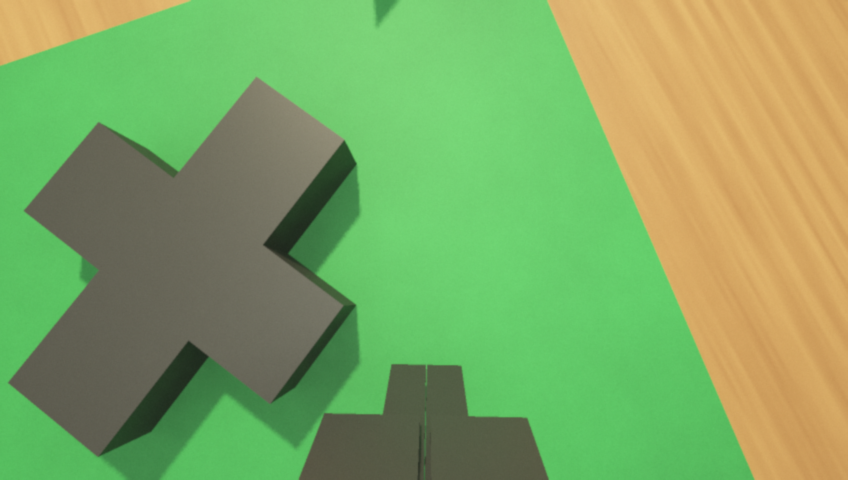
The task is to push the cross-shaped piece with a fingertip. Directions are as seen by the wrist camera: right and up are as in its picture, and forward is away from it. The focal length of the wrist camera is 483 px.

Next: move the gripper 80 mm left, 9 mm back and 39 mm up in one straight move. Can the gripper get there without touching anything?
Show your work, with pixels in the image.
Path of the gripper's tip: [425, 392] to [105, 248]
Height above the table: 6 mm to 21 mm
After 19 mm, a finger hits the cross-shaped piece at [325, 334].
Answer: No.

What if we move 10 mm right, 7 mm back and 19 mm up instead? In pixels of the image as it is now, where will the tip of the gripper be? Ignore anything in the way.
[464, 326]

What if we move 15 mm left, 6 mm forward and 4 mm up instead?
[371, 369]

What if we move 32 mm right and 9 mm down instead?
[545, 425]

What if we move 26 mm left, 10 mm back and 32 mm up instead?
[321, 274]
